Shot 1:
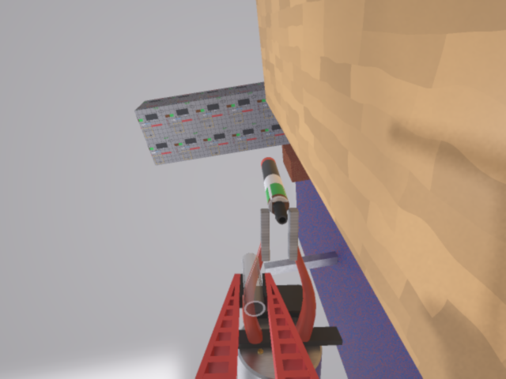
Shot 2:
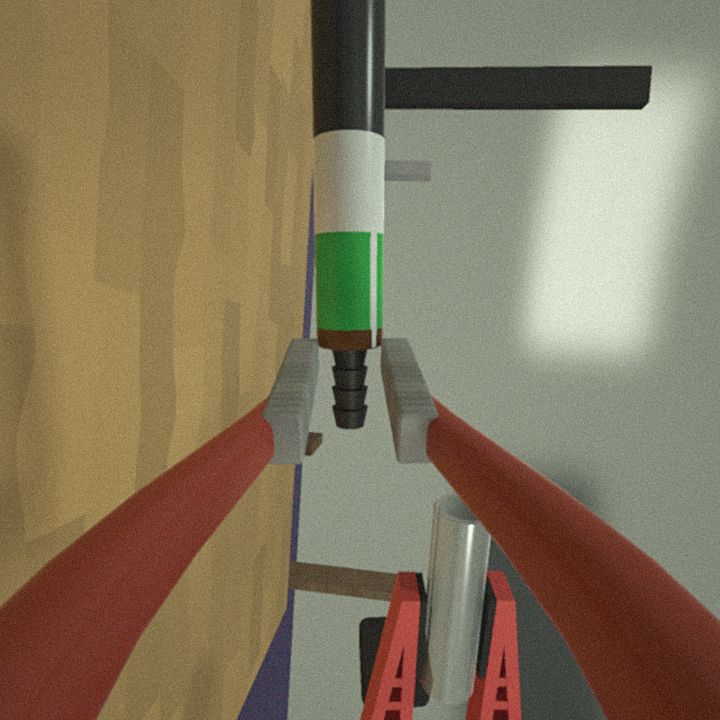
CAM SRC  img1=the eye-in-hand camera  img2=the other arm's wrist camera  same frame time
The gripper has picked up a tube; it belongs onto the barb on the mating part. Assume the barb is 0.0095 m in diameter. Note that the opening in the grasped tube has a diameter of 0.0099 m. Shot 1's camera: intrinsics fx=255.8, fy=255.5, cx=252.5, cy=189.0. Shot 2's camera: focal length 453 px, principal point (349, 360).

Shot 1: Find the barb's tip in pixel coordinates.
(282, 220)

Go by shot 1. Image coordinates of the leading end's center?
(250, 259)

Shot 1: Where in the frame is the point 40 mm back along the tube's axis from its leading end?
(254, 304)

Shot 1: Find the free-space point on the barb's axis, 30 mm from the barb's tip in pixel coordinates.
(288, 245)

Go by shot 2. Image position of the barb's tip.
(350, 424)

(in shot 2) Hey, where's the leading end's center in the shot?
(463, 507)

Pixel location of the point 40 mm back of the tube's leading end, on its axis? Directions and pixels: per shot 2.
(447, 668)

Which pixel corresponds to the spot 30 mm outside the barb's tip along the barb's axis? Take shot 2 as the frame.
(350, 528)

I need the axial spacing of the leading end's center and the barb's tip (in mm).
9.3 mm

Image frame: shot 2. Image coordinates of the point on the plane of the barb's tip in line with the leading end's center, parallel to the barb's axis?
(465, 466)

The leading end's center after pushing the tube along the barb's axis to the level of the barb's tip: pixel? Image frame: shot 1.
(249, 251)

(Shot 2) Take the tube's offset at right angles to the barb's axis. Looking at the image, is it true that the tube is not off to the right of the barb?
No

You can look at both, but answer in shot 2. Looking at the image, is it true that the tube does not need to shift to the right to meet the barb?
Yes

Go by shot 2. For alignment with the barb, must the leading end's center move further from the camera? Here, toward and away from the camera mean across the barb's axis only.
yes

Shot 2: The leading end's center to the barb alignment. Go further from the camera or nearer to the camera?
further

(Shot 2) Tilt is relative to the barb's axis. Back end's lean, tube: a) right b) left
b

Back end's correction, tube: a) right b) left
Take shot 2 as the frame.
a

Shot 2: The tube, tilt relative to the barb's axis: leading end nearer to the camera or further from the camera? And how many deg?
0°
